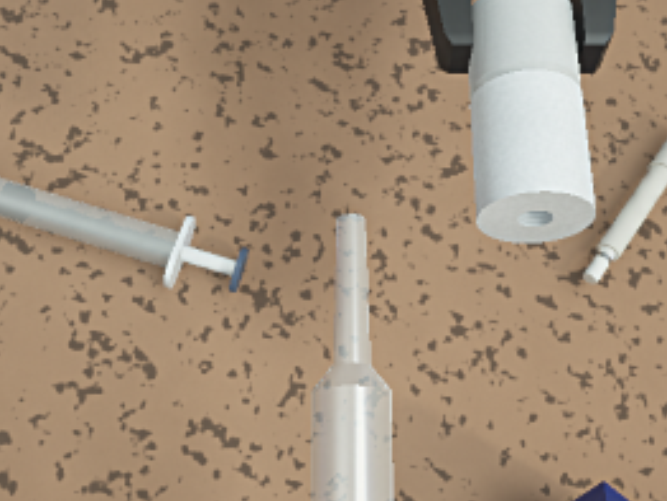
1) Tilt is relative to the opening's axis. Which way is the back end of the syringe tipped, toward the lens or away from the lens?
Away from the lens
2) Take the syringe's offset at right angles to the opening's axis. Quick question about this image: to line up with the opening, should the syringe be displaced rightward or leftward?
It should be displaced rightward.
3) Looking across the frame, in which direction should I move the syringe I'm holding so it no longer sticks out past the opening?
To the right.
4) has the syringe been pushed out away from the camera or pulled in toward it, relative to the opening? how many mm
pulled in toward the camera, 15.5 mm
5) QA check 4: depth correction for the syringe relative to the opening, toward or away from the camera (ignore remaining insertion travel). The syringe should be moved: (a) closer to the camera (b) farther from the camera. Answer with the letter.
b
